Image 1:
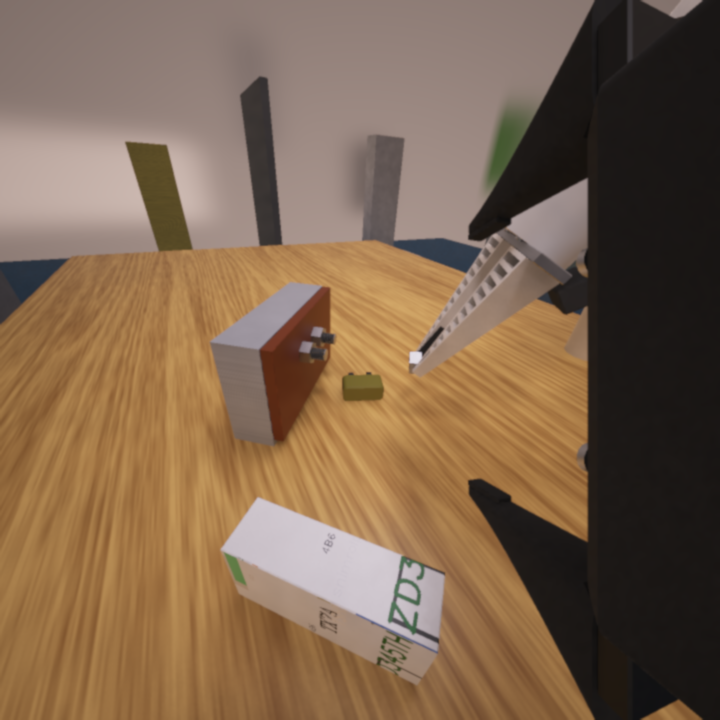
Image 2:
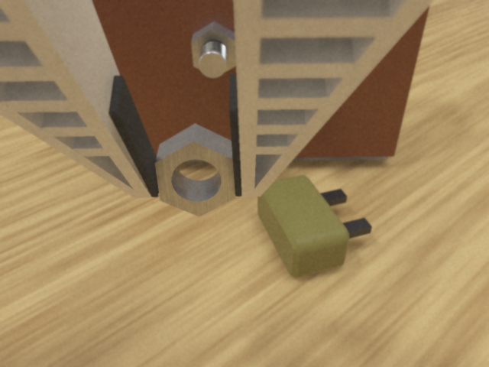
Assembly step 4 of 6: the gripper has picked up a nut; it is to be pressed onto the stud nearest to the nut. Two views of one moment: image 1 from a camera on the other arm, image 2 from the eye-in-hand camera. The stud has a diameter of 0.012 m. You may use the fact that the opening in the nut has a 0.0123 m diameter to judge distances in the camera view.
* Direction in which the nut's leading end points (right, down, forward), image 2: [-0.04, -0.54, 0.84]
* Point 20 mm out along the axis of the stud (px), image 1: [346, 358]
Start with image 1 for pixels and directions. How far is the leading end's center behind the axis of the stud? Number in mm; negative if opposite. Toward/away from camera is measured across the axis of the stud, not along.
-1.9
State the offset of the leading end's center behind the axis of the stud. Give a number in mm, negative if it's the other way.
-1.9
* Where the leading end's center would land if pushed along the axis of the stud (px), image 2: [213, 54]
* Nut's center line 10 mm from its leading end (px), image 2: [196, 180]
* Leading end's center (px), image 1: [409, 362]
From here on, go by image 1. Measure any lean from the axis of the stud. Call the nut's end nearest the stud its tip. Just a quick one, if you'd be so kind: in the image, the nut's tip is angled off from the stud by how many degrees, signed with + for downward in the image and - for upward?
+5°
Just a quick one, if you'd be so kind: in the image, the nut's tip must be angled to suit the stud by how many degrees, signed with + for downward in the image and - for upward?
-5°
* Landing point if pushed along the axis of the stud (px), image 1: [326, 350]
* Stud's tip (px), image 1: [326, 355]
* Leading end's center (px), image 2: [198, 160]
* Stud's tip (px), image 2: [212, 65]
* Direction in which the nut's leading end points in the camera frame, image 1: [-0.99, -0.05, 0.15]
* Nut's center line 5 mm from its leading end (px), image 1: [414, 362]
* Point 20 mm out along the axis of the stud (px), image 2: [209, 86]
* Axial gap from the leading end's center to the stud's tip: 77.1 mm
